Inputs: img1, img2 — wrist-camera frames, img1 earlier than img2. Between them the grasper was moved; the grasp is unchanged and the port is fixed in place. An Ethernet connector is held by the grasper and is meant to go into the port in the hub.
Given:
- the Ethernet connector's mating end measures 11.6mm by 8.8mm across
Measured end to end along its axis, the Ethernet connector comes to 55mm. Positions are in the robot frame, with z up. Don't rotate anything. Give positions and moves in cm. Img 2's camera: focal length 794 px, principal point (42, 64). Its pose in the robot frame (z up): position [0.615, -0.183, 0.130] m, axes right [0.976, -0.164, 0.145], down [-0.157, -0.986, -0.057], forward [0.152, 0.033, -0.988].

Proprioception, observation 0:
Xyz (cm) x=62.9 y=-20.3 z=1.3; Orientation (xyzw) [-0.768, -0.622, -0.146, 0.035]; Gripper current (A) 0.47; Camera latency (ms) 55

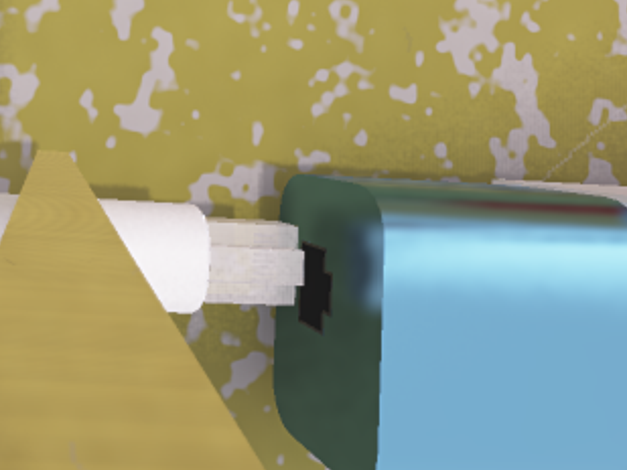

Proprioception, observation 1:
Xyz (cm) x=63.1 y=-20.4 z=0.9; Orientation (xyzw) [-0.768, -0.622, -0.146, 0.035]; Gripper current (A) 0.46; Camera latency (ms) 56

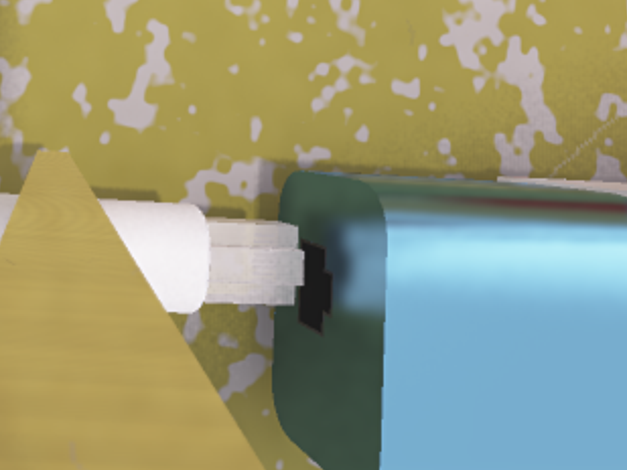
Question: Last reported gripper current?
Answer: 0.46 A
